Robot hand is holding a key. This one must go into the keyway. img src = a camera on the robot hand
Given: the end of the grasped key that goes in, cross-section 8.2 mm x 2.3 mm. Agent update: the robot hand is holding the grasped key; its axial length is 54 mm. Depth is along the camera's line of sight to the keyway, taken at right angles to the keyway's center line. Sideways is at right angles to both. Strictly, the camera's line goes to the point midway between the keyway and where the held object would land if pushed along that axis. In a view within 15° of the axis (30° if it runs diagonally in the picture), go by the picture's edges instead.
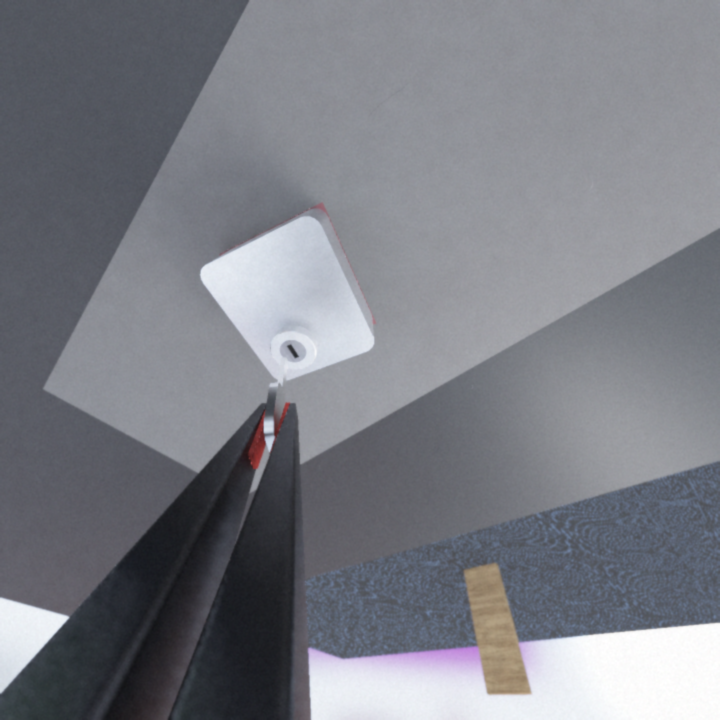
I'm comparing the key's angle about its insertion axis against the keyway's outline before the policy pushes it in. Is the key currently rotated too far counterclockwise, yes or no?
No.
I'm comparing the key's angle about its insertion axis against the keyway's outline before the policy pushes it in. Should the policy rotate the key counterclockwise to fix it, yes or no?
Yes.
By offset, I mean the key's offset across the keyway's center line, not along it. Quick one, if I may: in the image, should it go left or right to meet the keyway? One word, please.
right
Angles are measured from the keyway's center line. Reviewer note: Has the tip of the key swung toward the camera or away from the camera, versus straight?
The tip has swung 4° toward the camera.
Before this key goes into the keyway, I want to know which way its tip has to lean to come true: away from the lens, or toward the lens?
Away from the lens
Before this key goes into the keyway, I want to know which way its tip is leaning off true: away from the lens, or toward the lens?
Toward the lens
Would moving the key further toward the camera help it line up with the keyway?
Yes
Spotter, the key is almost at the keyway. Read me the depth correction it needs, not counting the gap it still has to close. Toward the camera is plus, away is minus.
+2.8 mm
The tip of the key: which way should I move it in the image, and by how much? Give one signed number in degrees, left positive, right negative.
-9°
